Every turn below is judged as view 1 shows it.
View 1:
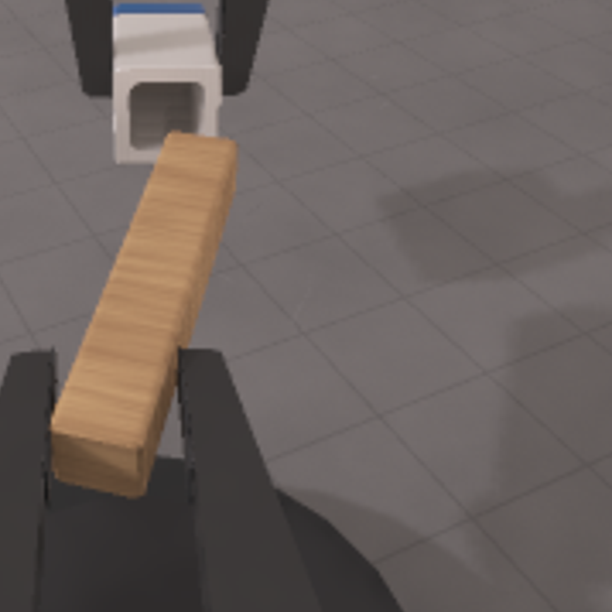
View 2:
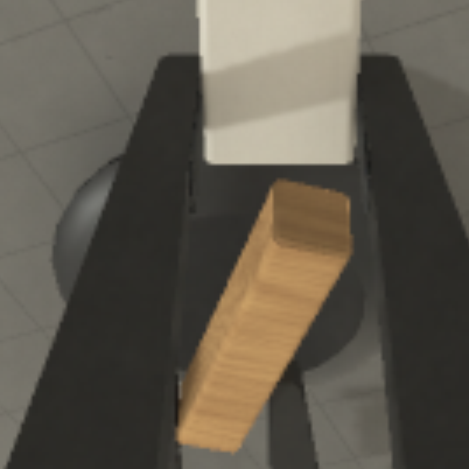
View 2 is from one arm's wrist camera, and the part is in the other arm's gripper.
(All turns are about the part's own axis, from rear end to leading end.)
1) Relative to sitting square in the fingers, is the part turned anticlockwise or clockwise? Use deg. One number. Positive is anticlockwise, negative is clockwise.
+1
